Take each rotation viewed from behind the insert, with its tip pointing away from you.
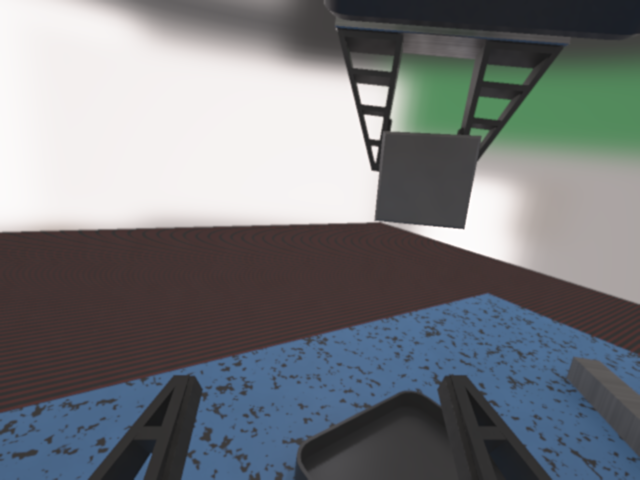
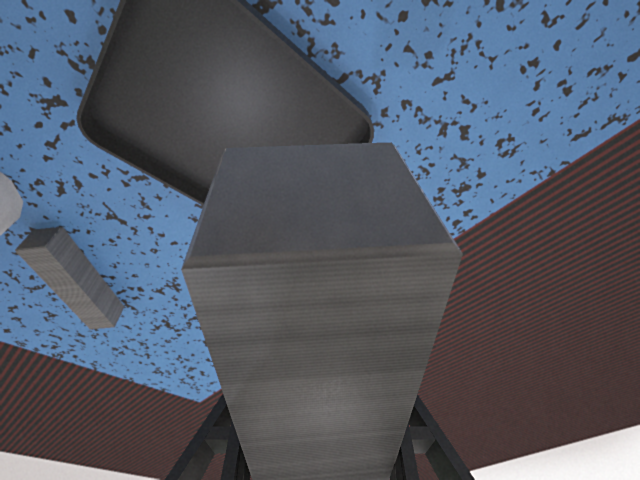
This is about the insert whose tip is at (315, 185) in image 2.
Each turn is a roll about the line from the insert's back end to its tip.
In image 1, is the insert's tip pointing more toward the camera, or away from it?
toward
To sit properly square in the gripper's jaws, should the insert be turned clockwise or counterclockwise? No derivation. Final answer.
counterclockwise
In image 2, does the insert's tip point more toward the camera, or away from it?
toward
